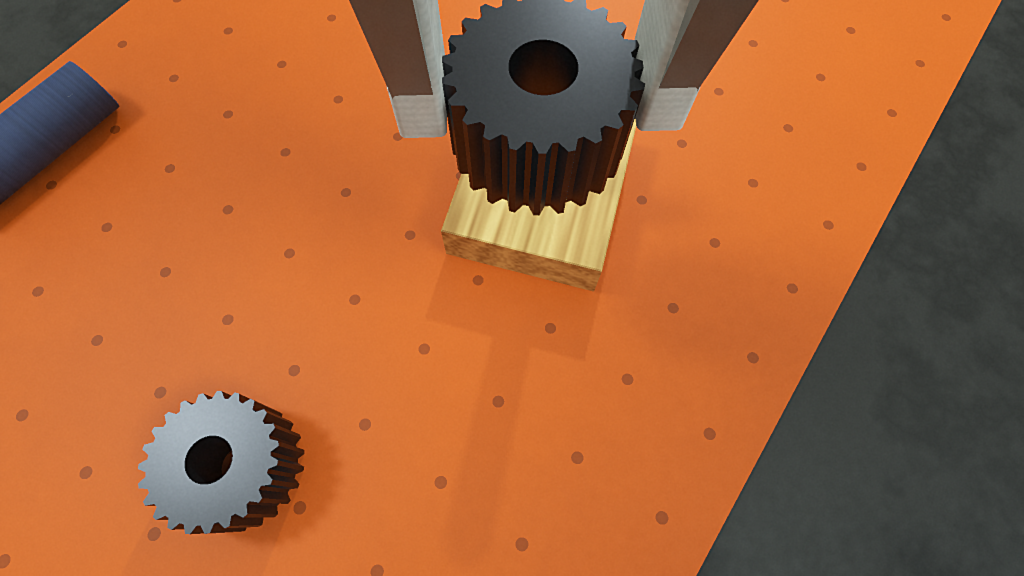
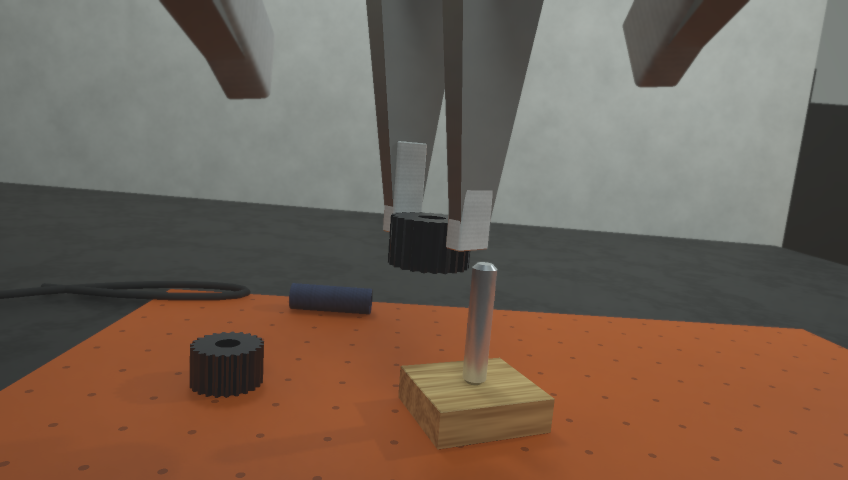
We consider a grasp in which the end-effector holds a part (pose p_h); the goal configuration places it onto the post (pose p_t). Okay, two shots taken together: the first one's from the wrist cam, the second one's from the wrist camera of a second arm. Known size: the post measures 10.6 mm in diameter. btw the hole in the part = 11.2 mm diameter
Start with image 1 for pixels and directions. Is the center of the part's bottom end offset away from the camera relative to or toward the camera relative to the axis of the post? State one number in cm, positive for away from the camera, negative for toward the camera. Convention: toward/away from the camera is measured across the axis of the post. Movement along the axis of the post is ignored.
-2.7
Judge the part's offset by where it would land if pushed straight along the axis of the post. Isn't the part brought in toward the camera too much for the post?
Yes
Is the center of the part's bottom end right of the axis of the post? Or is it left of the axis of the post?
left
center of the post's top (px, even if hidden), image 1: (562, 33)
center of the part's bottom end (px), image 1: (537, 139)
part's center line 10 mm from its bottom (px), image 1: (540, 105)
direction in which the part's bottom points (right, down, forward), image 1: [-0.01, 0.36, 0.93]
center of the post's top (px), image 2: (485, 263)
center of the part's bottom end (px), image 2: (428, 264)
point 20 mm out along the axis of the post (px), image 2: (489, 217)
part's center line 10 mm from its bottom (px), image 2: (430, 240)
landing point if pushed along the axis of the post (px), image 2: (428, 265)
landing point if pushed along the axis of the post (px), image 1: (537, 140)
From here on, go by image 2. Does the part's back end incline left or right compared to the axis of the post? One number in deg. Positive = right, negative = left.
0
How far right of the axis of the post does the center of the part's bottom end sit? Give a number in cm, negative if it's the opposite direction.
-2.3
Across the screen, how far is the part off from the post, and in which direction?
23 mm to the left
